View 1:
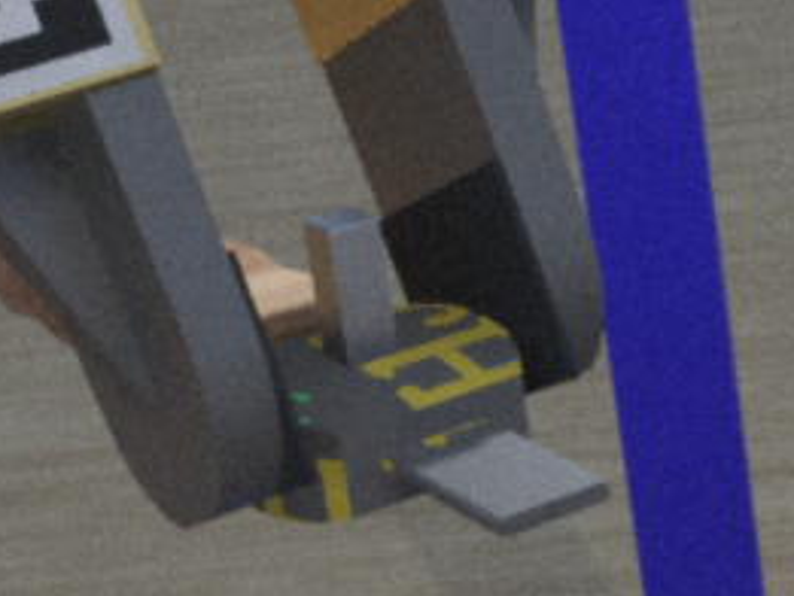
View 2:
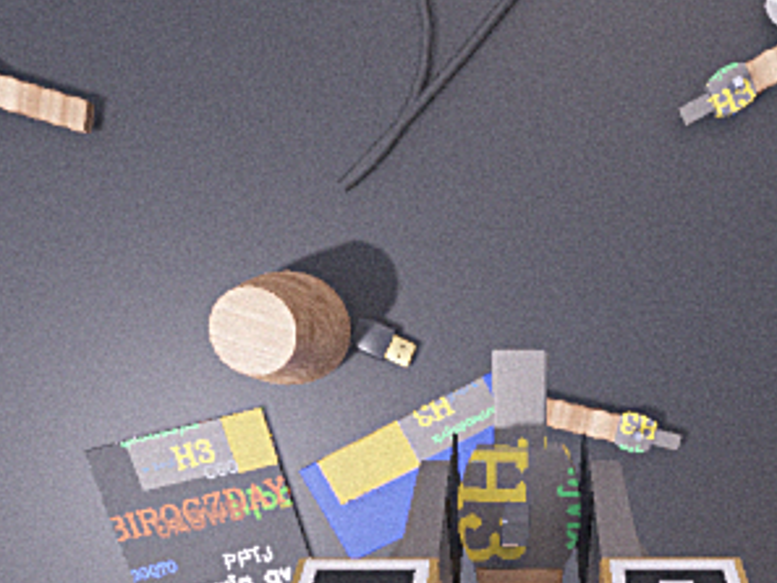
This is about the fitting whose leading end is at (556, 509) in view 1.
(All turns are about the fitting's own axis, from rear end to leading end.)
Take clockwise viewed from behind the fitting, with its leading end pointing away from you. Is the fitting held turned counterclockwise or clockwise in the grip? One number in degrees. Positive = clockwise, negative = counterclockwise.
-3
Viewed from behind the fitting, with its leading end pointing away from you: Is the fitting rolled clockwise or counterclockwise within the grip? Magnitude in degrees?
3° counterclockwise
